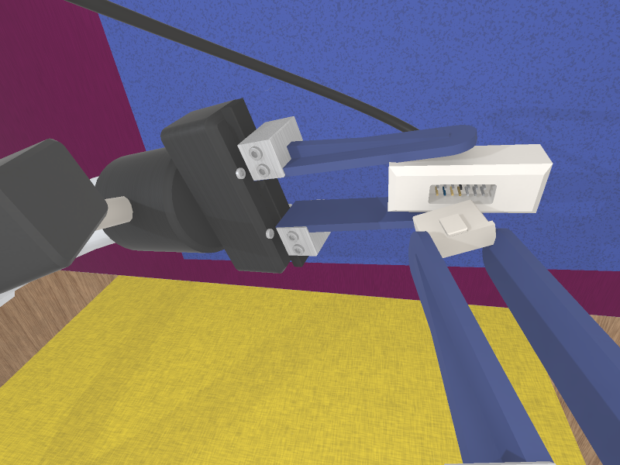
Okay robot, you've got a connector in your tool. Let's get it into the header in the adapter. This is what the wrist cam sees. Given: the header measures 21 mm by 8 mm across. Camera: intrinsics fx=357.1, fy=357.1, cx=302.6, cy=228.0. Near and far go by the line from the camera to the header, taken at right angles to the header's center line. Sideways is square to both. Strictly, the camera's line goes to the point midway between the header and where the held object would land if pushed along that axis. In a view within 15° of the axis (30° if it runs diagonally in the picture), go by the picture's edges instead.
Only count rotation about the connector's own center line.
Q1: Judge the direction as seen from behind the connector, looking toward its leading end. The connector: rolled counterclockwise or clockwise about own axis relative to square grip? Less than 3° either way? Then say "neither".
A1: counterclockwise
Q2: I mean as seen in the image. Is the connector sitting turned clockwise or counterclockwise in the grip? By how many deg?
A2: counterclockwise, 18°
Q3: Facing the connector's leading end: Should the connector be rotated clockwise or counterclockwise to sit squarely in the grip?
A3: counterclockwise
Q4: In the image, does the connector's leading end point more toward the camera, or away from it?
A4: away
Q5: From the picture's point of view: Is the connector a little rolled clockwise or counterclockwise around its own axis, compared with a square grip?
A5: counterclockwise
